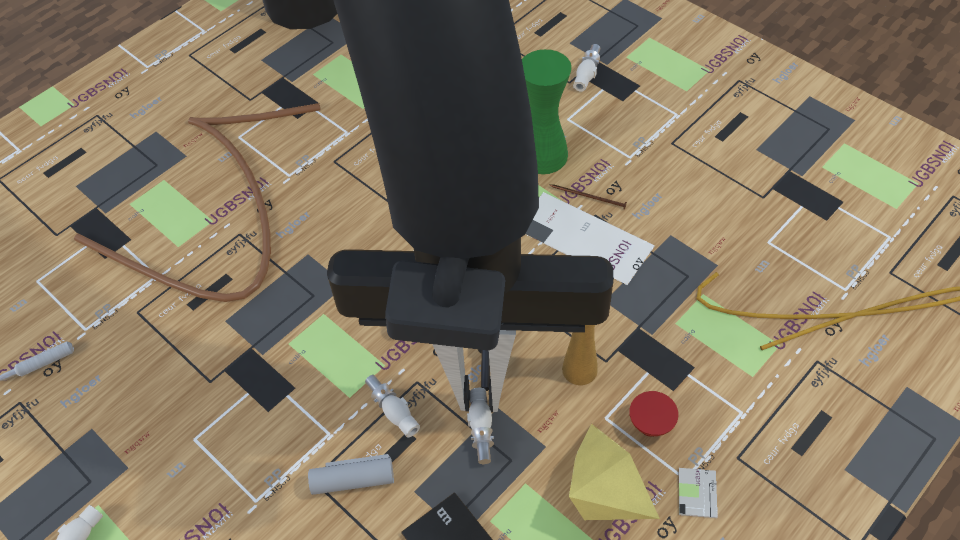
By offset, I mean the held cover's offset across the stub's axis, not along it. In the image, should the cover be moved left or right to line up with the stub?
Right
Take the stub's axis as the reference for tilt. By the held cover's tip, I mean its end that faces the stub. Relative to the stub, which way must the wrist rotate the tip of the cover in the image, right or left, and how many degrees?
Right, 6 degrees
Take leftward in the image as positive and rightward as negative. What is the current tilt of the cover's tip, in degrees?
6°
